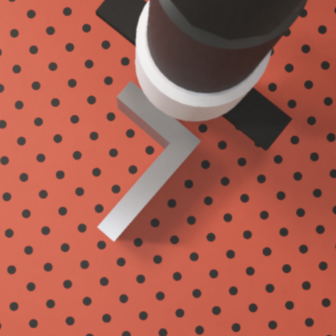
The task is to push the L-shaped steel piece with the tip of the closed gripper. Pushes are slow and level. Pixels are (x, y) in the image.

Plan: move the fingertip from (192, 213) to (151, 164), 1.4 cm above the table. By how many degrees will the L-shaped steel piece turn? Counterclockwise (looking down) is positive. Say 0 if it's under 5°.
0
